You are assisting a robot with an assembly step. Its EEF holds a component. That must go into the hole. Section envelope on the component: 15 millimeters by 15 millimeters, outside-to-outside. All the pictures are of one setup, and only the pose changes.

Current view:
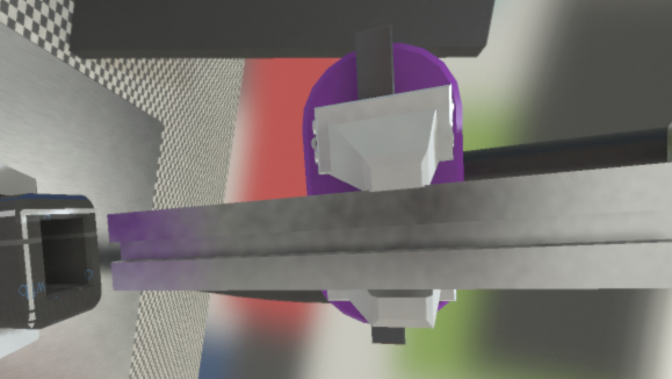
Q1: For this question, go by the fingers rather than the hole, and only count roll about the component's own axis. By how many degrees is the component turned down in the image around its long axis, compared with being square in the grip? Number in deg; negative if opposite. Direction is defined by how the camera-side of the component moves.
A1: -7

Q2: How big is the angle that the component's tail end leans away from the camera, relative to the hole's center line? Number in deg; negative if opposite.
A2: 0

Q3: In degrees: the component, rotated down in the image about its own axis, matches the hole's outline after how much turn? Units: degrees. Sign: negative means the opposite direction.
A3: 0

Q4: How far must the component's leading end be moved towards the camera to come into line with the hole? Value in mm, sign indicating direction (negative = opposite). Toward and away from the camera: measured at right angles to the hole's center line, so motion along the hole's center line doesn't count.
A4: 0.0
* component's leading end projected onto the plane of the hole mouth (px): [68, 252]
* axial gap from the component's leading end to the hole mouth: 15.3 mm

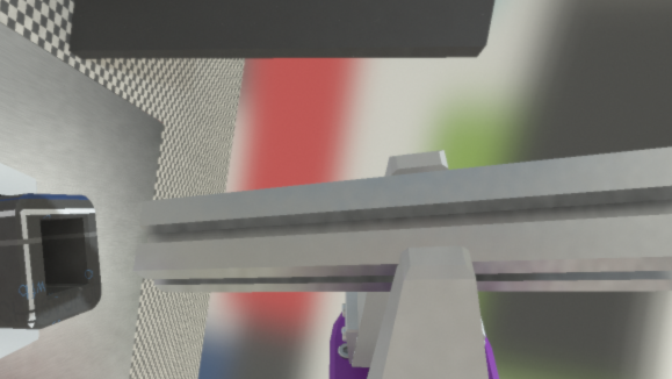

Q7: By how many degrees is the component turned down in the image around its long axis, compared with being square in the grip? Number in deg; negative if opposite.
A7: 22

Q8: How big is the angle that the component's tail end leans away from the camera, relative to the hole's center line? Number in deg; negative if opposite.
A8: 0

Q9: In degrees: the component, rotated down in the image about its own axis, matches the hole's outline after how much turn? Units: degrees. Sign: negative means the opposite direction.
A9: 26

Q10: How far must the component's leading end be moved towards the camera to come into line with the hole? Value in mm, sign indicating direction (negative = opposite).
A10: 3.4
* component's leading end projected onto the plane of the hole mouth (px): [77, 252]
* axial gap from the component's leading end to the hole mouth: 19.6 mm

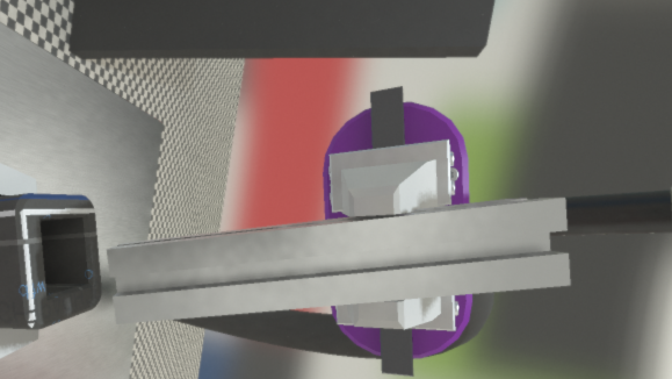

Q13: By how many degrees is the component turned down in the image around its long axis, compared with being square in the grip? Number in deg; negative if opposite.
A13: 1

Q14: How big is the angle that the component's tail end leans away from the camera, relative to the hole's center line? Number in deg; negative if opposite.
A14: 17

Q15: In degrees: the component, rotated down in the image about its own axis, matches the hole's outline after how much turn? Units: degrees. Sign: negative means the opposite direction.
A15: -2

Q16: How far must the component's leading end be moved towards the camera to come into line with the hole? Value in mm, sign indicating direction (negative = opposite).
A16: 0.8
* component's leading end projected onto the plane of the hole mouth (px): [71, 281]
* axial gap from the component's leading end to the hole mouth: 12.5 mm

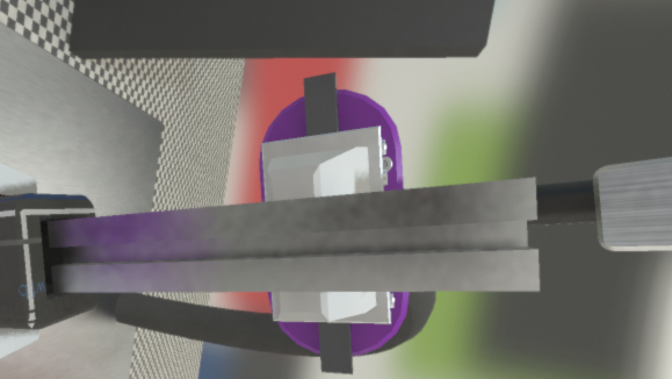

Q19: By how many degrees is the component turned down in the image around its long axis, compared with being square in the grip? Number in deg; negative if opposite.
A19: 0

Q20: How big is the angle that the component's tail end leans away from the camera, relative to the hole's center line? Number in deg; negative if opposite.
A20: 0

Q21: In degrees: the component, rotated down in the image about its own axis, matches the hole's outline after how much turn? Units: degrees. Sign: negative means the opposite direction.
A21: 0

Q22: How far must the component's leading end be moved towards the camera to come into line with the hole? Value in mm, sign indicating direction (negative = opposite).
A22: 0.0
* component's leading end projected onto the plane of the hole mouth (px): [68, 253]
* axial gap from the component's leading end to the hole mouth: 0.7 mm

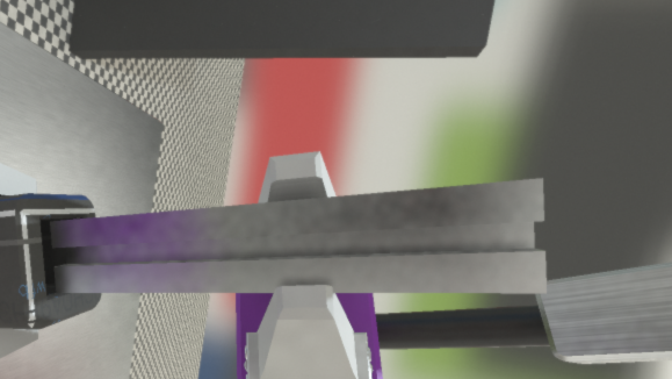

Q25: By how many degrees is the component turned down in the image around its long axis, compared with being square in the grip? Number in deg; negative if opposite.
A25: 22

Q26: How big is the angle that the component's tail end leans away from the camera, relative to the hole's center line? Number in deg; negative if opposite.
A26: 0

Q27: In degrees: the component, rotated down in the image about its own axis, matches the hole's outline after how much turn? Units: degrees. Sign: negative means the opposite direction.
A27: 0

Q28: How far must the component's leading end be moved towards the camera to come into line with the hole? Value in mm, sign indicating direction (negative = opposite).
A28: 0.1
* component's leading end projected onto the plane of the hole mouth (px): [69, 254]
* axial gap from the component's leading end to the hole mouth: 1.4 mm

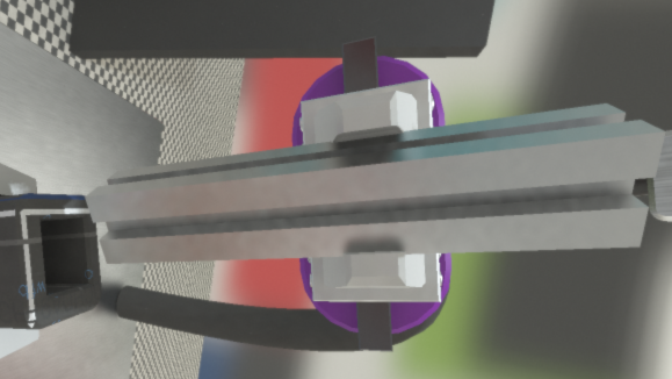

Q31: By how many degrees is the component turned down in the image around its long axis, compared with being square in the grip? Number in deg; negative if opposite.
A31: 23

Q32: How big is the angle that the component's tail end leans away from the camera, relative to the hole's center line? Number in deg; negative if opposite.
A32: 0

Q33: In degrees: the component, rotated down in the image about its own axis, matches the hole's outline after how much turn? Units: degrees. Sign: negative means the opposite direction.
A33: -23
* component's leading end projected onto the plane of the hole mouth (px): [66, 220]
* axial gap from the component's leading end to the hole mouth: 12.0 mm

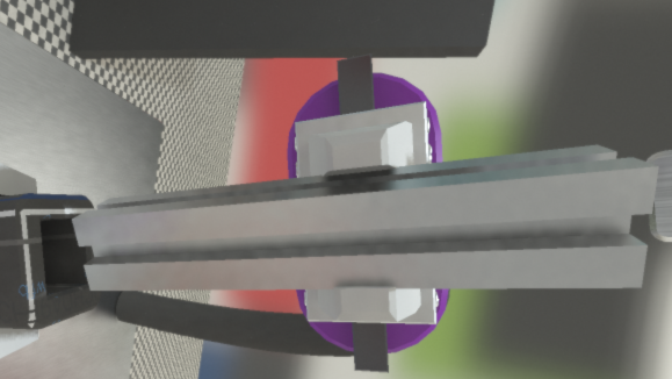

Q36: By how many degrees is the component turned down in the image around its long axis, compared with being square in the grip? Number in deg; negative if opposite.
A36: 16

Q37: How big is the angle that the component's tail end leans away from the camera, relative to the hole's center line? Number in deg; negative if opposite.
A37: 0

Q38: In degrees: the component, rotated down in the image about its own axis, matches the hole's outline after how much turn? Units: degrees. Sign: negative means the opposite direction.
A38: -16

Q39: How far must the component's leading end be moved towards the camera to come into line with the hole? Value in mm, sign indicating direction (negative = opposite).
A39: -3.0
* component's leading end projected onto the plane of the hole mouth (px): [60, 244]
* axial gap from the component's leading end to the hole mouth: 10.3 mm

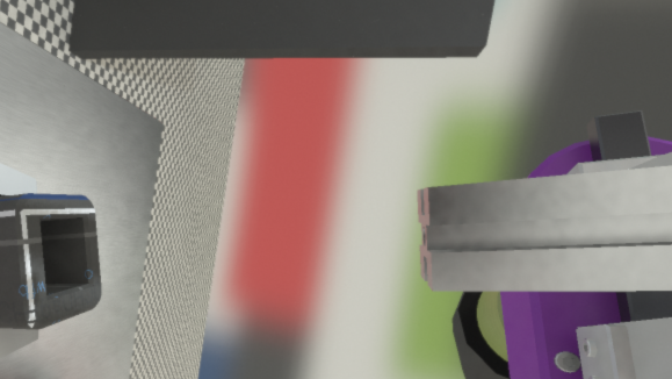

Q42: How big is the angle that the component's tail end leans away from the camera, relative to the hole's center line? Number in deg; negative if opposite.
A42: 0

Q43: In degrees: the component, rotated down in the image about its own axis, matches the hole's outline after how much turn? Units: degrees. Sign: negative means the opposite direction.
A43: 0

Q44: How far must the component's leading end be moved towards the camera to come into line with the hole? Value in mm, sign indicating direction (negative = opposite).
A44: 0.3
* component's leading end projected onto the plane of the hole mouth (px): [69, 253]
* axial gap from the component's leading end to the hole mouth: 68.8 mm
